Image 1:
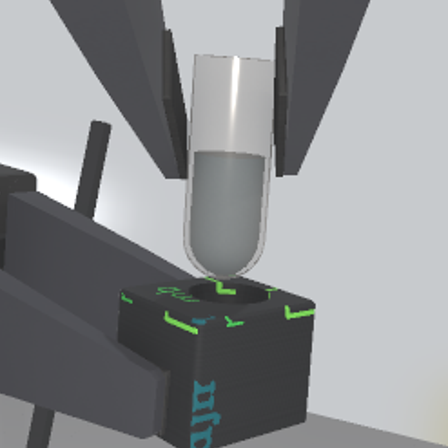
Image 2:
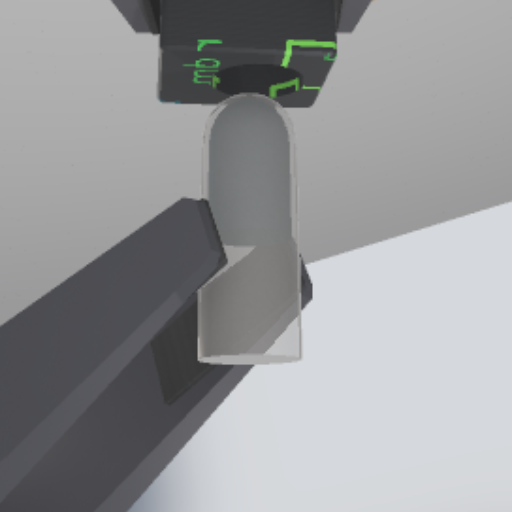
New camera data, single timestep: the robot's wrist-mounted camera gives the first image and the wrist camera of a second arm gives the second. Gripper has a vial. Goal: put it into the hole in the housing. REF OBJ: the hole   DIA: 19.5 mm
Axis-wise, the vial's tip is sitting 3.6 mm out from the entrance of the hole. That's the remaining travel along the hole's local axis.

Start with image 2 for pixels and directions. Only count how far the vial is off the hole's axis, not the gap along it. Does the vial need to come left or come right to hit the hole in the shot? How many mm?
Right, 1.8 mm

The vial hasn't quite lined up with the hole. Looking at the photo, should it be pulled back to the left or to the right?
It should be pulled back to the right.

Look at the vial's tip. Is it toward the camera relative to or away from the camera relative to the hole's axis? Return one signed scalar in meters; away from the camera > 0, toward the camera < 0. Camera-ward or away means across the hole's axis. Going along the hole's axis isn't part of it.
-0.0010

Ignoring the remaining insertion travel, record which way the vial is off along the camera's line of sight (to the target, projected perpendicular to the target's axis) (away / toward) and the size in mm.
Toward, 1.0 mm
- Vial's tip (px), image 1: (221, 277)
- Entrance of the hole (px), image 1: (229, 292)
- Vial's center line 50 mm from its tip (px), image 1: (236, 58)
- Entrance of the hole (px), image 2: (258, 81)
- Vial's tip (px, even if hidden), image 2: (249, 96)
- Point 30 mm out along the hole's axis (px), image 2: (258, 228)
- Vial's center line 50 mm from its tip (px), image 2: (250, 358)
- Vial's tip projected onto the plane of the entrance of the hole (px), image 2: (249, 79)
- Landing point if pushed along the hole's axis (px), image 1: (220, 293)

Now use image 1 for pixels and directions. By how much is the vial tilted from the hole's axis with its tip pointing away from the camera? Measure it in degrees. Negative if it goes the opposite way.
0
